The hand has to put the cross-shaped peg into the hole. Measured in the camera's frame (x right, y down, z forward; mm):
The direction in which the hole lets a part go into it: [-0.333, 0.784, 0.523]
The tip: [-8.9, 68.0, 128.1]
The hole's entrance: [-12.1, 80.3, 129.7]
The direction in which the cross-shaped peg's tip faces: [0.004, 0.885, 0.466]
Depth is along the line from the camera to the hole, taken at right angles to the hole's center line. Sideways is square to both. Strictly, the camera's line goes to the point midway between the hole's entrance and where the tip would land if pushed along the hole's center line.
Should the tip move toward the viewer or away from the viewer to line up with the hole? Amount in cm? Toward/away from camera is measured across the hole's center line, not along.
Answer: toward, 0.4 cm
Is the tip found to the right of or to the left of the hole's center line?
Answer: left
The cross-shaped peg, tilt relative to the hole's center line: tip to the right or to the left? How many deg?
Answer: right, 20 degrees
